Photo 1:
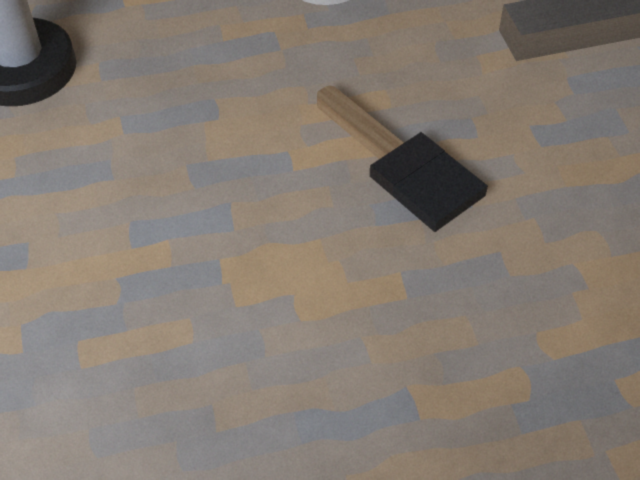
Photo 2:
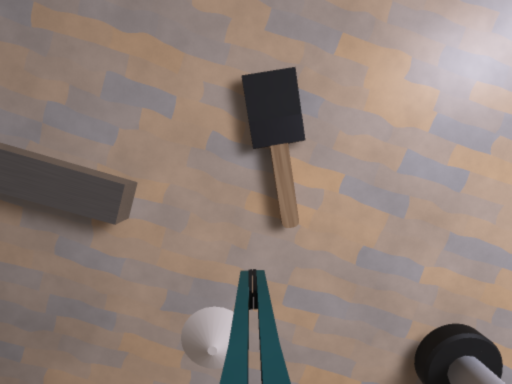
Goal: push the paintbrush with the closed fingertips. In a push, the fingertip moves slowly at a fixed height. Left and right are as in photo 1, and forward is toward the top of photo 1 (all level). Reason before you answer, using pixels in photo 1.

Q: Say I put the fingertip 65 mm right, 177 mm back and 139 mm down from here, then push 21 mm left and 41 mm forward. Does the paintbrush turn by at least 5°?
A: Center of mass: (402, 160)
Path: (472, 256) to (438, 210)
Looking along the push, its line passes 1 mm left of the center of mass.
That leaves almost no lever to turn it.
Answer: No.
